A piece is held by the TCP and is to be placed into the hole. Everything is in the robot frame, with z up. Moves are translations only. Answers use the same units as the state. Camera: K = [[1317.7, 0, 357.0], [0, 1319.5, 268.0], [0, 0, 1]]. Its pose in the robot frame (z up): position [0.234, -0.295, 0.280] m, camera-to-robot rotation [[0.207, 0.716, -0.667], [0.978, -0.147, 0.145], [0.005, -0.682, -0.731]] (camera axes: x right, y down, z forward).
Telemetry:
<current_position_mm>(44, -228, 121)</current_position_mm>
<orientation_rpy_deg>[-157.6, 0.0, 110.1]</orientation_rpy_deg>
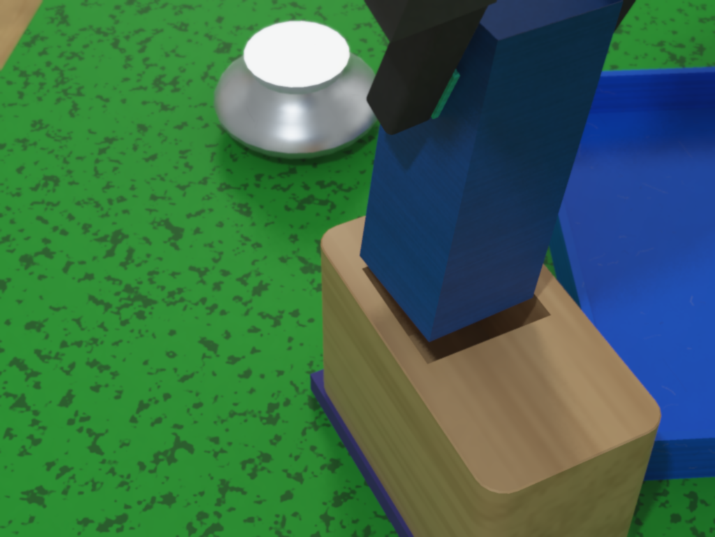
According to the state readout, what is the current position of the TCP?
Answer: (44, -228, 121)
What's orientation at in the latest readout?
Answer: [-157.6, 0.0, 110.1]
